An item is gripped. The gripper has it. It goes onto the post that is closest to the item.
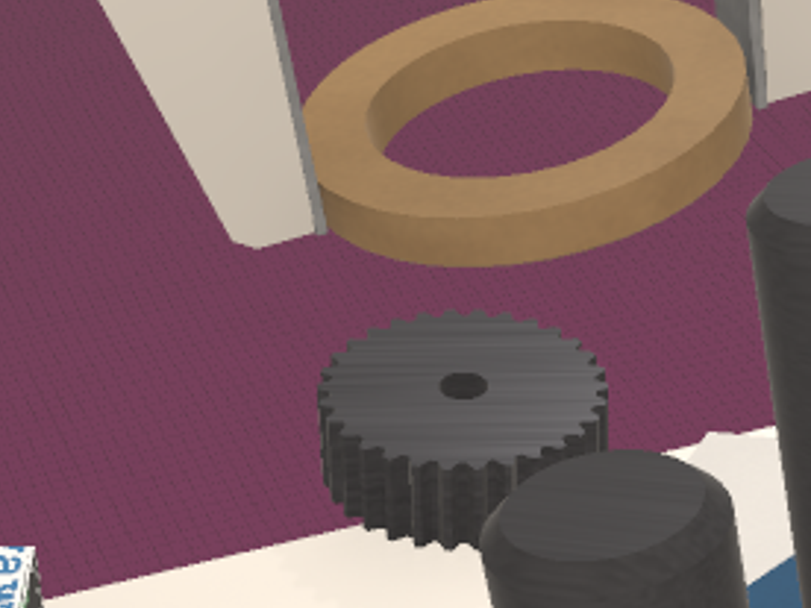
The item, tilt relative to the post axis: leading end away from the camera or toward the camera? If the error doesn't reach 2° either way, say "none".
away

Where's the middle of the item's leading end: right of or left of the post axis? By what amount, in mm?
0.3 mm left
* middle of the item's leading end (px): (530, 146)
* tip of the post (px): (602, 503)
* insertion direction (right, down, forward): [0.14, 0.83, 0.54]
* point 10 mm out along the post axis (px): (581, 393)
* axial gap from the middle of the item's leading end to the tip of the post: 30.7 mm
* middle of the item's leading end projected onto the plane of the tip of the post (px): (598, 502)
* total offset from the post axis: 0.4 mm
